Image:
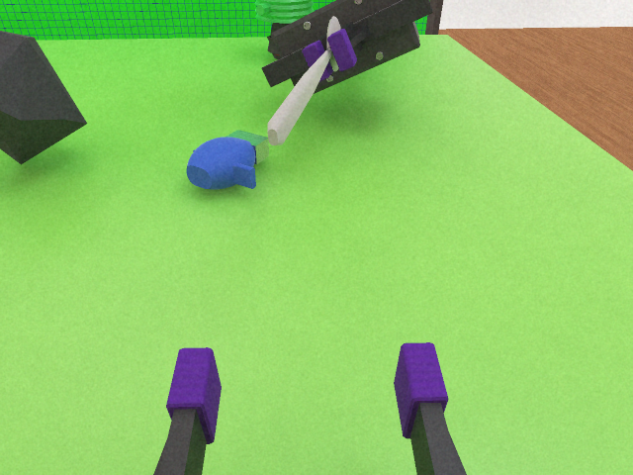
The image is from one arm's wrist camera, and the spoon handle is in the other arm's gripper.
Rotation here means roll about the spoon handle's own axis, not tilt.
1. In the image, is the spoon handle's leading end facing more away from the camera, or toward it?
toward
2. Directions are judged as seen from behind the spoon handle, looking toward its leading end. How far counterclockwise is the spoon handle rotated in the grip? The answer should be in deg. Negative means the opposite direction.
19
